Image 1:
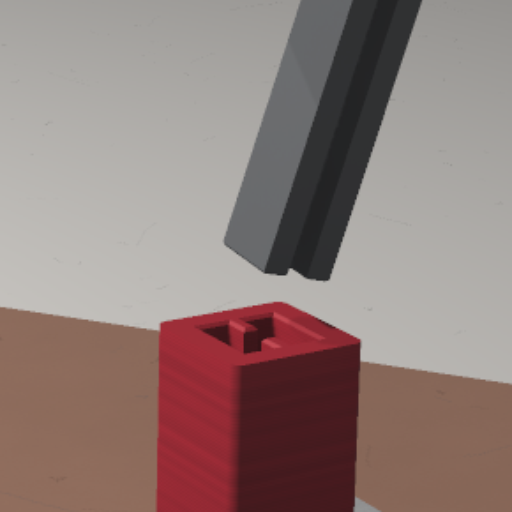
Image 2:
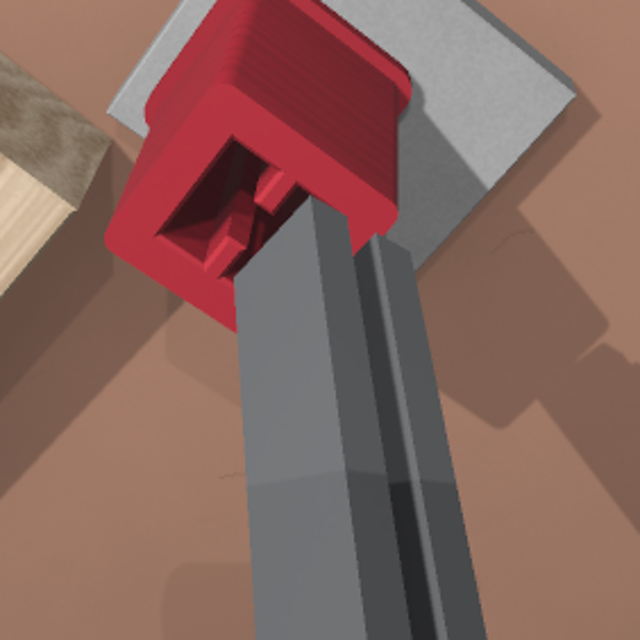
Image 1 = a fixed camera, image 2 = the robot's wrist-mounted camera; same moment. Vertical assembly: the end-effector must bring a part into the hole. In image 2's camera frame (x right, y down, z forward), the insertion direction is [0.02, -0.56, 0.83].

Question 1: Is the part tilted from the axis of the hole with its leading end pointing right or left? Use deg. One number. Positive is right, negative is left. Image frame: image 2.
-10

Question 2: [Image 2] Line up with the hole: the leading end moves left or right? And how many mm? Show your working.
Leading end at [321, 262], hole at [249, 227]
Gap along the axis ≈ 10.4 mm
Pushed straight in, it lands at [325, 223]
Its miss has a component of 74.5 px right
Scale that way ≈ 7.98 px/mm
Offset = 74.5 / 7.98 = 9.3 mm
Answer: left, 9.3 mm

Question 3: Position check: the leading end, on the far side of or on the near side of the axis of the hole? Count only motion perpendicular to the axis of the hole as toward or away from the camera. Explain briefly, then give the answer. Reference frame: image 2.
Image 2: leading end at [321, 262], hole at [249, 227]
Image 1: leading end at [275, 263], hole at [259, 332]
Let g be the gap along the axis, d the offset away from image 2's camera, and s the offset to the right in image 2
s ≈ 9.3 mm
In image 2 it looks 2.0 mm out along the axis: 0.45 g + 0.89 d - 0.06 s = 2.0
In image 1 it looks 12.8 mm out along the axis: 0.95 g - 0.16 d + 0.28 s = 12.8
Solving: g = 10.3 mm, d = -2.4 mm
Answer: near side

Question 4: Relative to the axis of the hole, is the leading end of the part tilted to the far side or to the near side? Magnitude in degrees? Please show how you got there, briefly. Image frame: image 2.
Leading end at [321, 262]
50 mm back along its center line: [367, 619]
If it were straight, that would be at [292, 529]
The difference has a component of 91.9 px to the far side
At about 8.43 px/mm, that's 91.9 / 8.43 = 10.9 mm
Its rear end leans asin(10.9 / 50) = 13° that way, so its leading end points to the near side
Answer: near side, 13°

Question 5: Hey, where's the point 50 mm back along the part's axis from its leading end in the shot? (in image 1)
[358, 9]

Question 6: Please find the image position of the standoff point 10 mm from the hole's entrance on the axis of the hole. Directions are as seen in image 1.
[261, 280]

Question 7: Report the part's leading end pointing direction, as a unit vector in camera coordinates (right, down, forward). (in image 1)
[-0.32, 0.93, 0.17]

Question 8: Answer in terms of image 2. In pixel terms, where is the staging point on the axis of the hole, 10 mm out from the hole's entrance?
[241, 264]

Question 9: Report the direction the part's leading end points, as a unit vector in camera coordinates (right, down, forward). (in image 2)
[-0.11, -0.74, 0.66]

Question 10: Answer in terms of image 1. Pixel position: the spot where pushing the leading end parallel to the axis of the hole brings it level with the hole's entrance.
[273, 316]

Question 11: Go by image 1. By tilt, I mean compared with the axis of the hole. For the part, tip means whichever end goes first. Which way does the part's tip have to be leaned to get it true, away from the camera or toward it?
Away
